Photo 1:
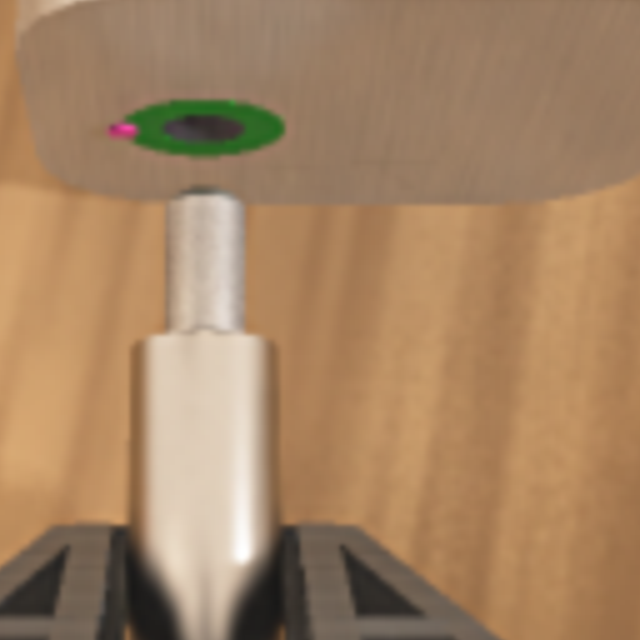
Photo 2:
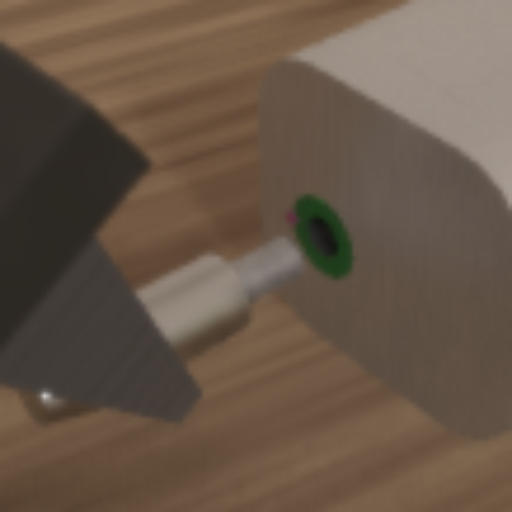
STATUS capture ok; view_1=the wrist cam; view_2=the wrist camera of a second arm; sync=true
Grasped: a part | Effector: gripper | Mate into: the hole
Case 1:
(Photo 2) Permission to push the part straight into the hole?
Yes. It's lined up and straight, so slide it straight in.
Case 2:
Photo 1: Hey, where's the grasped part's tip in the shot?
[204, 196]
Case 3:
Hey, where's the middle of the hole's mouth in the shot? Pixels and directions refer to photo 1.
[203, 128]
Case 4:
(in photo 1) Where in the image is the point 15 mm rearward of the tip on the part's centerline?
[204, 408]
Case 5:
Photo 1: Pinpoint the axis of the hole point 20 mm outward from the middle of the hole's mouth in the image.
[203, 408]
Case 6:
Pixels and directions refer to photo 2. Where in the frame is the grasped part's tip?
[293, 254]
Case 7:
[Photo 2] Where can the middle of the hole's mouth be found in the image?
[322, 237]
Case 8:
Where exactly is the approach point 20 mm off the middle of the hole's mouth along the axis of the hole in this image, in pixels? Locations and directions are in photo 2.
[197, 305]
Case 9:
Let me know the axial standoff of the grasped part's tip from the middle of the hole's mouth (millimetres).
5
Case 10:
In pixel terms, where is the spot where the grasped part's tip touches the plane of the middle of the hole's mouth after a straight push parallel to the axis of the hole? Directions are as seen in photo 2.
[323, 237]
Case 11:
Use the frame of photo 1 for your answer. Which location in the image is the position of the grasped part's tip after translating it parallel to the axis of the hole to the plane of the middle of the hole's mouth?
[205, 128]
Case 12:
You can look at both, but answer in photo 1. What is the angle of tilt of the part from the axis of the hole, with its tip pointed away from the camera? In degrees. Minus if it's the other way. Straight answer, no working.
0
